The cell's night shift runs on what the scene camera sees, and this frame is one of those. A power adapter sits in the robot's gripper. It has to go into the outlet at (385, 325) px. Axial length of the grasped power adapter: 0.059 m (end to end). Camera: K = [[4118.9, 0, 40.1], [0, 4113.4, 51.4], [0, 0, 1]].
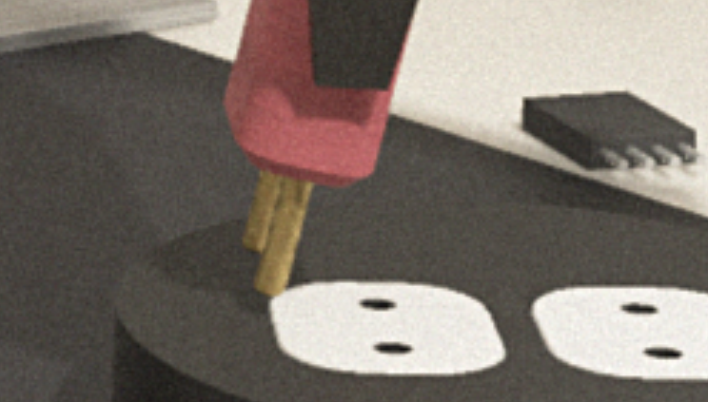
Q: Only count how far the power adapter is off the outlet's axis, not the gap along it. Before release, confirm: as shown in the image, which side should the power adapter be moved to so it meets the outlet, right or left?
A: Right
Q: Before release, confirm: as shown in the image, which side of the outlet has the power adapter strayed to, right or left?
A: Left
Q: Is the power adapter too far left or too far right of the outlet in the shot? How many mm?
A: Left, 18 mm
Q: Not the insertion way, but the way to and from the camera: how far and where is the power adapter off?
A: 11 mm too far from the camera
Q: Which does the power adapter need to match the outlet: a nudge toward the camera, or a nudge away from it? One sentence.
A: It needs a nudge toward the camera.
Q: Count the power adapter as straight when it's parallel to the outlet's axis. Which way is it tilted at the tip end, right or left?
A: left
